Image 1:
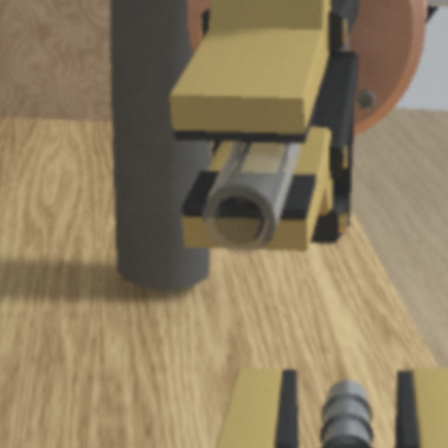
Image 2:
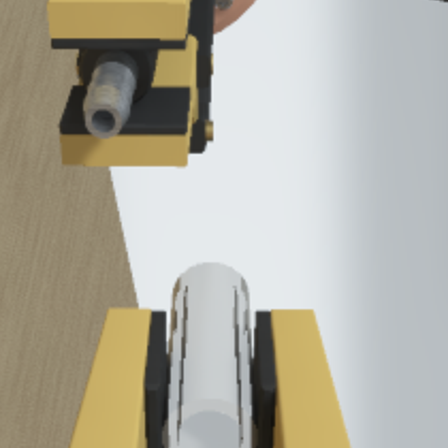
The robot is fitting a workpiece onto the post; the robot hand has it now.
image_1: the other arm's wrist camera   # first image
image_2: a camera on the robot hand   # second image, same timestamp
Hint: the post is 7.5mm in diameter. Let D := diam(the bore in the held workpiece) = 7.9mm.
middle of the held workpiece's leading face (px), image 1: [239, 220]
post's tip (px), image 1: [346, 397]
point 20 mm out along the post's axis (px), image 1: [347, 333]
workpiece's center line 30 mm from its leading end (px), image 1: [265, 153]
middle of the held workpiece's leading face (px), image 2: [210, 295]
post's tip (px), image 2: [103, 121]
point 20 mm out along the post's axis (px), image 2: [87, 179]
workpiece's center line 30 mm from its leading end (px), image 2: [209, 413]
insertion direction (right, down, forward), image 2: [0.04, -0.63, 0.77]
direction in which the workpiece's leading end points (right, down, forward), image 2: [0.02, -0.58, 0.82]
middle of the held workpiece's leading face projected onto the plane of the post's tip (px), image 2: [214, 218]
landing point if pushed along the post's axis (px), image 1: [223, 286]

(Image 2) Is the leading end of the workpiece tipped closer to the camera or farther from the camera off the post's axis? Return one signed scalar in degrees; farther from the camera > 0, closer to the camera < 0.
4

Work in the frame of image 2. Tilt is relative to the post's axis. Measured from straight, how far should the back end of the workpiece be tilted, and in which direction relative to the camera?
4°, away from the camera

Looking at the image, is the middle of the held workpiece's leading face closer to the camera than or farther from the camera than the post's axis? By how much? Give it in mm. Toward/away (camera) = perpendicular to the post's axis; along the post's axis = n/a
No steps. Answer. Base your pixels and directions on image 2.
farther, 13.8 mm

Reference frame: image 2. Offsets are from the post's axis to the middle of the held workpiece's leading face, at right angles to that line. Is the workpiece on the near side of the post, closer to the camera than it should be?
No

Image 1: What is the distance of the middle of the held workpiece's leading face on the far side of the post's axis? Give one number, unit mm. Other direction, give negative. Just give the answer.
-15.3

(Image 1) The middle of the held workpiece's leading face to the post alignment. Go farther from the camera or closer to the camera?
farther

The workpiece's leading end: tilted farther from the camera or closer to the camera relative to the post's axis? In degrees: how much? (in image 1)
farther, 2°

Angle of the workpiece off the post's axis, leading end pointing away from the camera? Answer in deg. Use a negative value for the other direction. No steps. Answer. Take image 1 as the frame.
2
